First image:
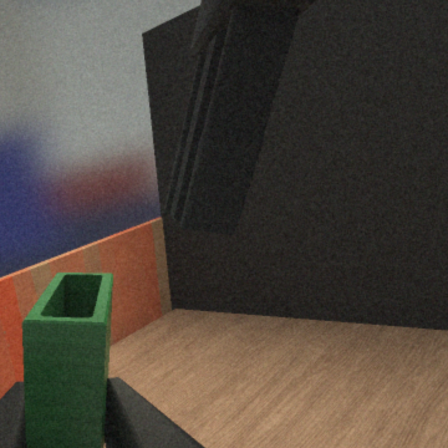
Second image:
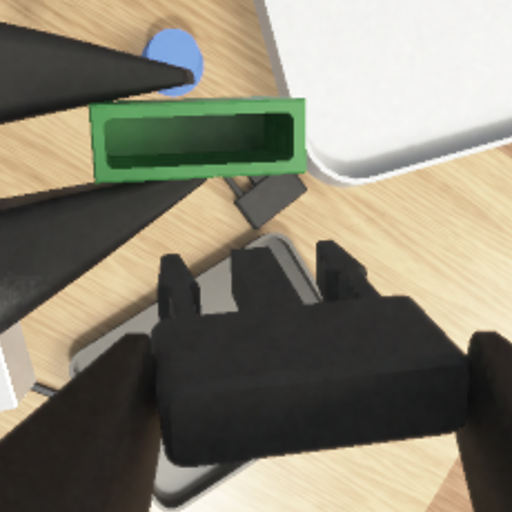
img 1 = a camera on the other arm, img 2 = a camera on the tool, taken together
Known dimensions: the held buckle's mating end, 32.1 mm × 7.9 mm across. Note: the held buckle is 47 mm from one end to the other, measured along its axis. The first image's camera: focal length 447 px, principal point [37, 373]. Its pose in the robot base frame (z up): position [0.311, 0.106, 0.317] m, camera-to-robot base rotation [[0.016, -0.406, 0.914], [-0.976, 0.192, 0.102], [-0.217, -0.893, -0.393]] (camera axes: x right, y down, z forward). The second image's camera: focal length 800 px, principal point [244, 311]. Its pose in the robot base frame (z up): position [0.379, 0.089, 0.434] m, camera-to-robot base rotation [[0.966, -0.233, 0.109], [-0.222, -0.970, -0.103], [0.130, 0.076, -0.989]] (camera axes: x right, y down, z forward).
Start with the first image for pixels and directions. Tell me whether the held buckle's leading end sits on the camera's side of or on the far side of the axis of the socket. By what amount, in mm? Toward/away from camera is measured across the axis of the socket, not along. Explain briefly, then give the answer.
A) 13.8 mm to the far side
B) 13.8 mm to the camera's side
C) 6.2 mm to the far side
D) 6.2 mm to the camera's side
Leading end at [193, 221], socket at [76, 292]
Gap along the axis ≈ 12.0 mm
Pushed straight in, it lands at [185, 287]
Its miss has a component of 7.7 px away from the camera
Scale that way ≈ 1.24 px/mm
Offset = 7.7 / 1.24 = 6.2 mm
So: C

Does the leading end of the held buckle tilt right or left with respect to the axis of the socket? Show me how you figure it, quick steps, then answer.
Leading end at [193, 221]
30 mm back along its center line: [245, 16]
If it were straight, that would be at [217, 16]
The difference has a component of 28.5 px right
At about 6.99 px/mm, that's 28.5 / 6.99 = 4.1 mm
Its back end leans asin(4.1 / 30) = 8° that way, so its leading end points left
So: left
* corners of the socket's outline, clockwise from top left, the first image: [64, 274], [103, 274], [92, 318], [38, 316]
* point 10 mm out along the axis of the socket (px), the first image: [77, 237]
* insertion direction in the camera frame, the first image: [0.02, 0.91, 0.41]
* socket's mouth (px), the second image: [201, 140]
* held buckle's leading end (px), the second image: [249, 269]
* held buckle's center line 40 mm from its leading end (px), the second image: [308, 385]
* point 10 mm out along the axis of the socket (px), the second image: [208, 144]
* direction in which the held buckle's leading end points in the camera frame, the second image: [-0.17, -0.39, 0.90]
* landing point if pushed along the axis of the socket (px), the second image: [237, 255]
